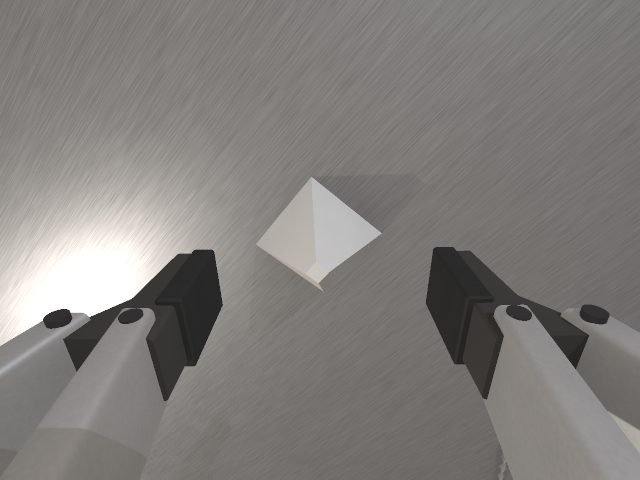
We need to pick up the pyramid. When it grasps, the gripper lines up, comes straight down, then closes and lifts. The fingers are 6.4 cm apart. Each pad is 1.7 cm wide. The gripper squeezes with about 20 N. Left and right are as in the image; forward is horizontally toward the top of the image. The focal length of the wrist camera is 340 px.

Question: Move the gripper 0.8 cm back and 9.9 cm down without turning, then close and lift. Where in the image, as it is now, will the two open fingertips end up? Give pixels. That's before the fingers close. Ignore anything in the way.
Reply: (268, 202) and (378, 200)

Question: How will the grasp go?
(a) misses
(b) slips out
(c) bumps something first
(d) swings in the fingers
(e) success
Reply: b

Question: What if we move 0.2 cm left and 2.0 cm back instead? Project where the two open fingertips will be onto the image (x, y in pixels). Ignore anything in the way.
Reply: (221, 329) and (415, 328)

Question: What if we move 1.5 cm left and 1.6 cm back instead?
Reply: (178, 320) and (374, 319)
